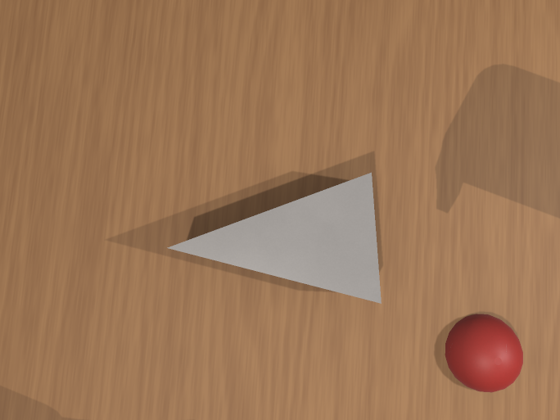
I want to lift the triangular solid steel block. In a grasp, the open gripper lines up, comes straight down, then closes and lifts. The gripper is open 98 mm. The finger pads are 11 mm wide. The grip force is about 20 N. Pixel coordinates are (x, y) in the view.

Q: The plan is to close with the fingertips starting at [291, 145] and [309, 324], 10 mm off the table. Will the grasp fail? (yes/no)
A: no
